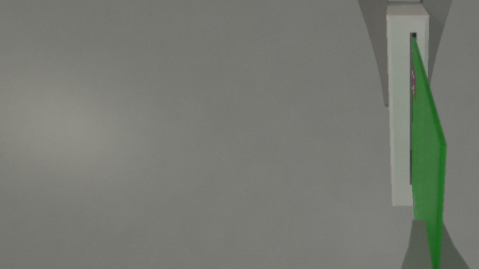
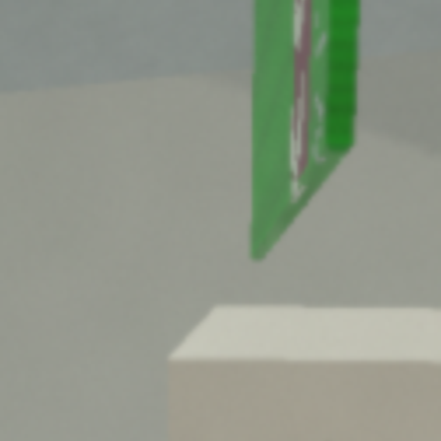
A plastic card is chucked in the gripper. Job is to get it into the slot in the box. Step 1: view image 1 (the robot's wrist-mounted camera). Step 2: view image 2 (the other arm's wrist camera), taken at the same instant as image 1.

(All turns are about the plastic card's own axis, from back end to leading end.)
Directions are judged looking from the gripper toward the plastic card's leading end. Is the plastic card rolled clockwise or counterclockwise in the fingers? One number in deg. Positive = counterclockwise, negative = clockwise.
0
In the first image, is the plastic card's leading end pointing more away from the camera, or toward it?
away
